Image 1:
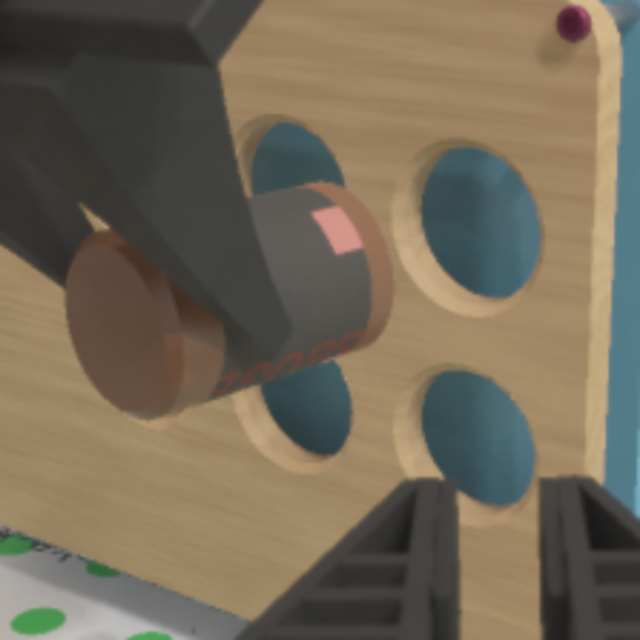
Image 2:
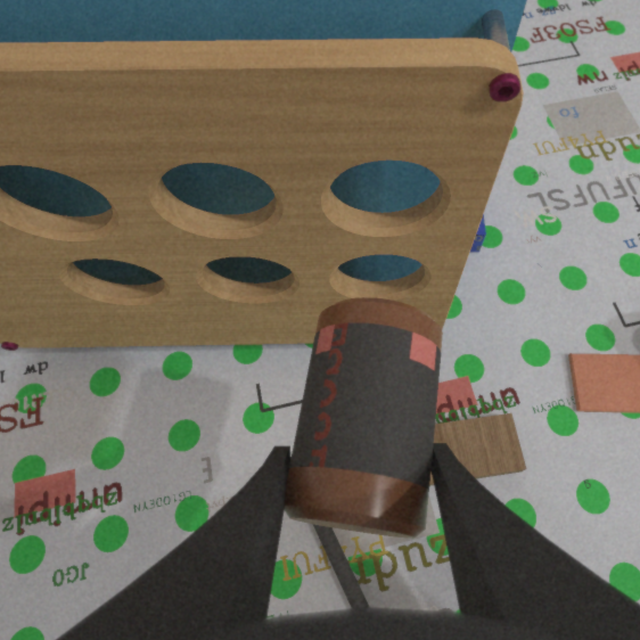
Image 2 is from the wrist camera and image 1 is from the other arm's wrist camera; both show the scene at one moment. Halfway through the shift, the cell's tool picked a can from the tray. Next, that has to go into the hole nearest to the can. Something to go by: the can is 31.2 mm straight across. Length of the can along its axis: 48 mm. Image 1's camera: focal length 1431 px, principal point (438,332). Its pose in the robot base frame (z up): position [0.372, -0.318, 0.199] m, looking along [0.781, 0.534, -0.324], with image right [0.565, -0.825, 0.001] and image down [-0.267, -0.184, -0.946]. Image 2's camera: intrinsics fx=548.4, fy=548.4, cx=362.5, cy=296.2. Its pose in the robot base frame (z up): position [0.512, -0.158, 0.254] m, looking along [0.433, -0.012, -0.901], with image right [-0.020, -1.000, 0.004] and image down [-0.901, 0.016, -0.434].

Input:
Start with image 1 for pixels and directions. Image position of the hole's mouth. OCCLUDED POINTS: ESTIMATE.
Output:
(465,229)

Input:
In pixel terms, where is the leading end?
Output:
(341,265)

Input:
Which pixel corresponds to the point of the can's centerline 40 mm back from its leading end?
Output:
(157,316)

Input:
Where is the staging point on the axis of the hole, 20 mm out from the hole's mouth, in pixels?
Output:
(406,251)

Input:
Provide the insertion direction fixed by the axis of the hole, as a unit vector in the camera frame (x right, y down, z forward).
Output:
[0.56, -0.27, 0.78]

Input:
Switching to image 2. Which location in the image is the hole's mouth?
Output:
(385,202)

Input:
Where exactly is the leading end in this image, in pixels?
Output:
(381,321)

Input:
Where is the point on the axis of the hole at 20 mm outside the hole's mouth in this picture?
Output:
(388,264)

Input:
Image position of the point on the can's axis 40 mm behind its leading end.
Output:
(357,487)

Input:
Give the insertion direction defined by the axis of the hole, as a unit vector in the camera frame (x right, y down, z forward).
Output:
[-0.02, -0.90, 0.43]

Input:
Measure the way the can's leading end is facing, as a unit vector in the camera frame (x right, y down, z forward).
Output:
[0.14, -0.89, 0.42]

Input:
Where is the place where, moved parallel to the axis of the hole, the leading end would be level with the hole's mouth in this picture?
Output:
(376,201)

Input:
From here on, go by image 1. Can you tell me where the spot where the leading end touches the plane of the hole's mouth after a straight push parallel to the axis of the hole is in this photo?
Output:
(454,223)

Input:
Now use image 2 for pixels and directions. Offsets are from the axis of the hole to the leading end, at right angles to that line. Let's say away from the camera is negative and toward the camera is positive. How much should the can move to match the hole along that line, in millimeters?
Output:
-1 mm

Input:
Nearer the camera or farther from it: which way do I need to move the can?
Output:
Farther from it.

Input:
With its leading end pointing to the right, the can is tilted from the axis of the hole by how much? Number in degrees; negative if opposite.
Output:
9

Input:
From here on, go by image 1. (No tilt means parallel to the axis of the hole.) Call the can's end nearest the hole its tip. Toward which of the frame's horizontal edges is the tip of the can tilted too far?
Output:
Toward the bottom edge

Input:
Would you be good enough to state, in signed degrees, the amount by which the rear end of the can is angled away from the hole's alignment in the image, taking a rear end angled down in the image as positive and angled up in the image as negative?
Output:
-4°
